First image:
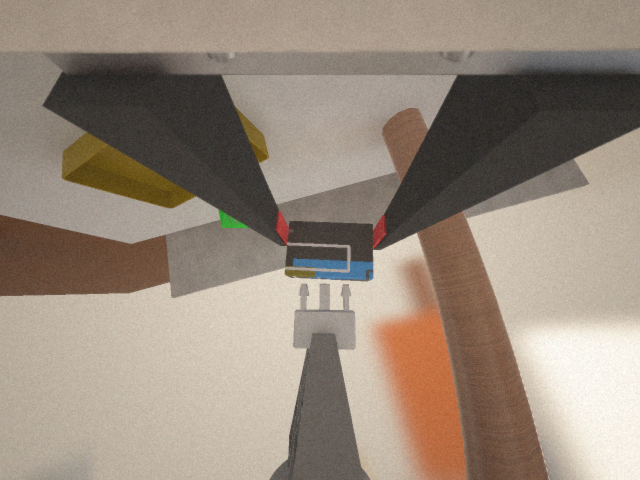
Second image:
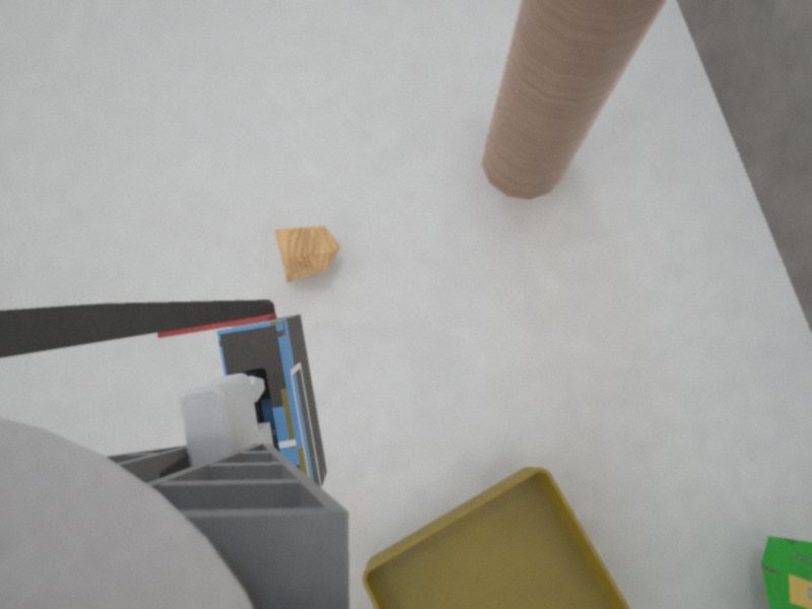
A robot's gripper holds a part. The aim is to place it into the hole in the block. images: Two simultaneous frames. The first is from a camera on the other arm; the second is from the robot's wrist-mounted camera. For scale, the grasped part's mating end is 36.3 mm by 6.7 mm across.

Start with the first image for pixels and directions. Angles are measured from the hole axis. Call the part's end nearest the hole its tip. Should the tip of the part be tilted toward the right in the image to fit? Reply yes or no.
yes
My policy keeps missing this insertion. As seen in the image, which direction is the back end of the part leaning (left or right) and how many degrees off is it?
Right, 2 degrees
